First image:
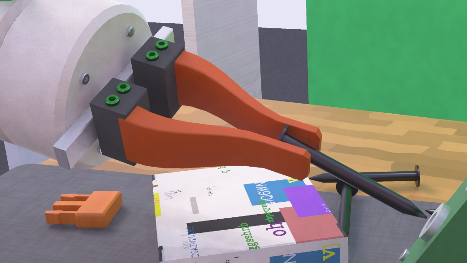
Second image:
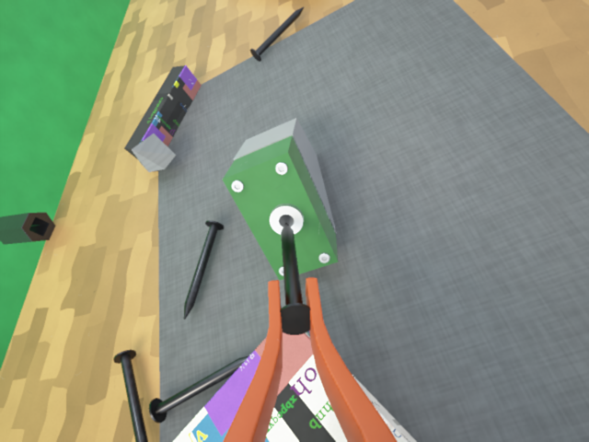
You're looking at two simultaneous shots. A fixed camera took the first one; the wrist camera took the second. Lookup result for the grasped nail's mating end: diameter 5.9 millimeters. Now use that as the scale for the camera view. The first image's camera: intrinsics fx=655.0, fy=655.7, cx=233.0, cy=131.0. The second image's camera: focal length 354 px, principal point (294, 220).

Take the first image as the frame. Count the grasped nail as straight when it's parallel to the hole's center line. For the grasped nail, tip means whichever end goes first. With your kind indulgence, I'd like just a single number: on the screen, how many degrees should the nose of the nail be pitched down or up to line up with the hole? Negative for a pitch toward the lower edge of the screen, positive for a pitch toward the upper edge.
-6°
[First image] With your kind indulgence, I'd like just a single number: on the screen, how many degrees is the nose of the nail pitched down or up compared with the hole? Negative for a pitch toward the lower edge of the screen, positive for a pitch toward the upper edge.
+6°
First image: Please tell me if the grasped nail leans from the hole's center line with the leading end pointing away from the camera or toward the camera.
Away
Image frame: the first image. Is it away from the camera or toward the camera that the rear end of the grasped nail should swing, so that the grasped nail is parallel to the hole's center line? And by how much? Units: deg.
Away, 5 degrees
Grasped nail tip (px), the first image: (426, 217)
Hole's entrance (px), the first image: (431, 220)
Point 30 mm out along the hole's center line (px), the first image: (364, 175)
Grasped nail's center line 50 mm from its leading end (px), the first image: (310, 155)
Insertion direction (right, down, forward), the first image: [0.81, 0.56, -0.19]
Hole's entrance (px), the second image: (286, 221)
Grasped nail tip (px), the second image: (286, 223)
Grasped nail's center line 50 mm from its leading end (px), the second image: (293, 292)
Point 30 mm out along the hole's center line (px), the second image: (280, 256)
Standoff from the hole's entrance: 1.8 mm
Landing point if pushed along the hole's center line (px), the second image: (286, 221)
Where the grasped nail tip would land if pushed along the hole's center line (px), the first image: (430, 220)
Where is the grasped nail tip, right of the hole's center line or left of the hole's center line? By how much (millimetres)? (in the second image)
Right, 0.2 mm
